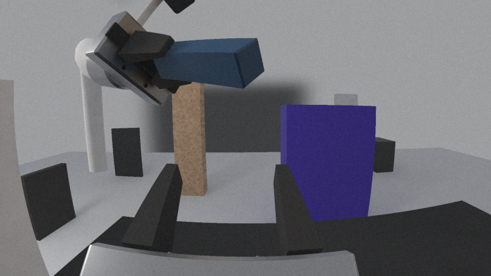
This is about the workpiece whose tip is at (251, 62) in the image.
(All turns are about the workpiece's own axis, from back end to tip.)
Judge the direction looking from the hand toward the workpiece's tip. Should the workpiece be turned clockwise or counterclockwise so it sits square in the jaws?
Clockwise
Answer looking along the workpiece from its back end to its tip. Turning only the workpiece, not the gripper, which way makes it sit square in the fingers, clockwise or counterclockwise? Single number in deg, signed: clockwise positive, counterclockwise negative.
+25.2
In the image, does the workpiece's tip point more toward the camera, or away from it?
Toward
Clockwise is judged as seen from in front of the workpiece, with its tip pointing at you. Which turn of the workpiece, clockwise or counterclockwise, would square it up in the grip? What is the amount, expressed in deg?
25.2° counterclockwise
